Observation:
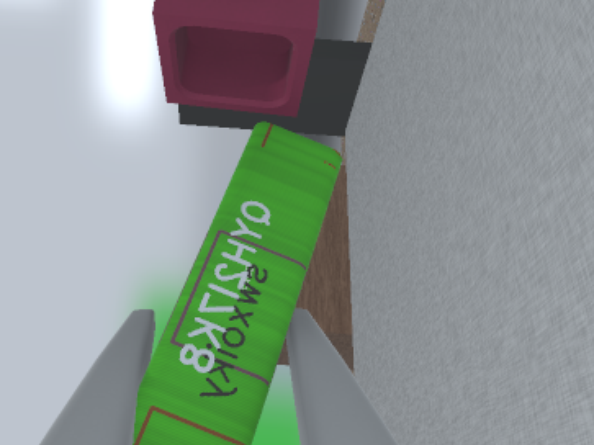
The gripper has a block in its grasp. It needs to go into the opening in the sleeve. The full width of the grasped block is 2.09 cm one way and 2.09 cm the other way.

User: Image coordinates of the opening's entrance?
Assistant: [232, 70]

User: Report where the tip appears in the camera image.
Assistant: [289, 163]

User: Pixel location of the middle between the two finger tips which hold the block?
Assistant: [219, 318]

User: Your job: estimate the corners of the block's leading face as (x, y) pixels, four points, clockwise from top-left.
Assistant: [260, 119], [343, 152], [314, 202], [241, 172]

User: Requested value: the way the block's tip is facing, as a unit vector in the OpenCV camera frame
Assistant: [0.33, -0.80, 0.51]

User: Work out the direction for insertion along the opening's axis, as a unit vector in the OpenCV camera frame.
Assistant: [0.13, -0.95, 0.29]

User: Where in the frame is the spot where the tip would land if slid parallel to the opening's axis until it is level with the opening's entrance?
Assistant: [292, 126]

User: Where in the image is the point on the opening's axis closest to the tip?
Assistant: [226, 111]

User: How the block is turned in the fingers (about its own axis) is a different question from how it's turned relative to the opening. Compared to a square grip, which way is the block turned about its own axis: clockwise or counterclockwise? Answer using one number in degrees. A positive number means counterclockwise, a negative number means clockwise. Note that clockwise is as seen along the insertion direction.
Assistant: -12

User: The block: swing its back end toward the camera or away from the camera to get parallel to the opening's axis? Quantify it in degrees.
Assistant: Away, 15°

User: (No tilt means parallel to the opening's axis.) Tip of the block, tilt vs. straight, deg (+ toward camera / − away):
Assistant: -15°

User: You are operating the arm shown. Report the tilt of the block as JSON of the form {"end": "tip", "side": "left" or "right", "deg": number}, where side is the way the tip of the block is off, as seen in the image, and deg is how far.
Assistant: {"end": "tip", "side": "right", "deg": 12}

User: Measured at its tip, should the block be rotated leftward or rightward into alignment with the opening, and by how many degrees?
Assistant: Leftward, 12°

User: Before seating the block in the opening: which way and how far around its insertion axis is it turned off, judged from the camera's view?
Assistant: clockwise 8°

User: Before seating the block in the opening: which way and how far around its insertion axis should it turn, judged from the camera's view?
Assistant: counterclockwise 8°

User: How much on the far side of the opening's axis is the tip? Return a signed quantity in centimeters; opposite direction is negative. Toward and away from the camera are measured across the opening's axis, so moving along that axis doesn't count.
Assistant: 2.0

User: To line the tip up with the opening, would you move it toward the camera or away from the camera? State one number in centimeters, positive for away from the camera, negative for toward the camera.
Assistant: -2.0
